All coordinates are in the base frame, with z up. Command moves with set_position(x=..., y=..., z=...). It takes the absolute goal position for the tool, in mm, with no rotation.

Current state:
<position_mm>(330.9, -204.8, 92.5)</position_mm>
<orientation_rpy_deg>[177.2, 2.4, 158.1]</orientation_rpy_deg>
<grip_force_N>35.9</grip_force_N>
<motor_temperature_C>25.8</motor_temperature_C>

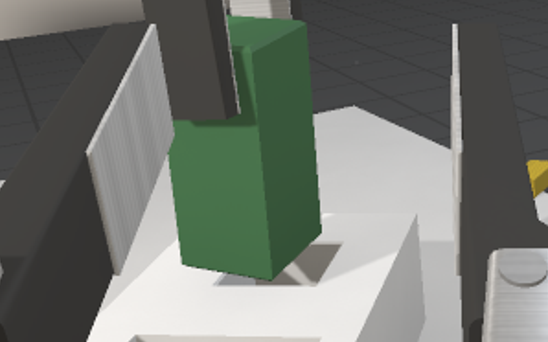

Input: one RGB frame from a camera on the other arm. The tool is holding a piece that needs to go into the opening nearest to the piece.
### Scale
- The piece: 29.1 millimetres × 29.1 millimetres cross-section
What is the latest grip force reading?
35.9 N
